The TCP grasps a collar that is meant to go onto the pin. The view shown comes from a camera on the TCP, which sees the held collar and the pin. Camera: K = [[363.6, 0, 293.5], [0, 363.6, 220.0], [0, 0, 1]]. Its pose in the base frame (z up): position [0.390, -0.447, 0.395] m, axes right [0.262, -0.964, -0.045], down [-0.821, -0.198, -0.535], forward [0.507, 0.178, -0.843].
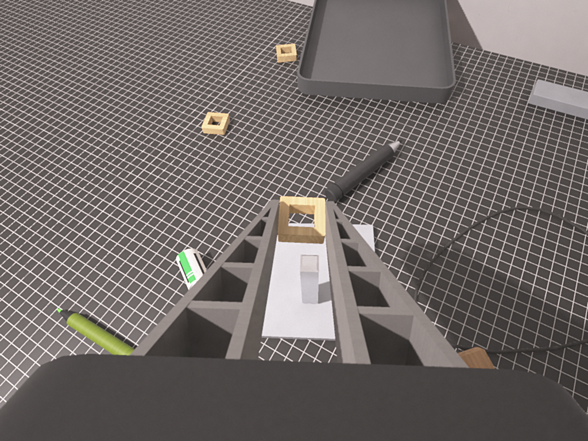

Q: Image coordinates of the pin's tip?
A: (309, 262)

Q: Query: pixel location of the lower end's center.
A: (301, 224)

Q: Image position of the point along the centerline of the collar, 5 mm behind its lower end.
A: (301, 218)

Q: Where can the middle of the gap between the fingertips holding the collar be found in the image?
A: (302, 212)

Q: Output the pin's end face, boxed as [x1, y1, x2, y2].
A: [302, 255, 316, 269]

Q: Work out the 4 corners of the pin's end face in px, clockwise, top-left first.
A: (302, 255), (316, 256), (316, 269), (302, 268)

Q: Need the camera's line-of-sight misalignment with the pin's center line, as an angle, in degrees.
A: 26°

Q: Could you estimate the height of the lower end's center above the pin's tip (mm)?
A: 44 mm

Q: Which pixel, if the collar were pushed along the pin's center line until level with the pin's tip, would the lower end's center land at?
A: (303, 260)

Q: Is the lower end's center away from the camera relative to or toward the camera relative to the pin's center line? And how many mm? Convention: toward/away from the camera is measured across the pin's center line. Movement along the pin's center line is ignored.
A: Away, 1 mm

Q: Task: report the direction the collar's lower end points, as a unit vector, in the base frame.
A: [-0.05, 0.06, -1.00]

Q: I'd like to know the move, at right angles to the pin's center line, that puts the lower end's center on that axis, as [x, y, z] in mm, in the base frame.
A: [-0.2, -4.1, 0.0]
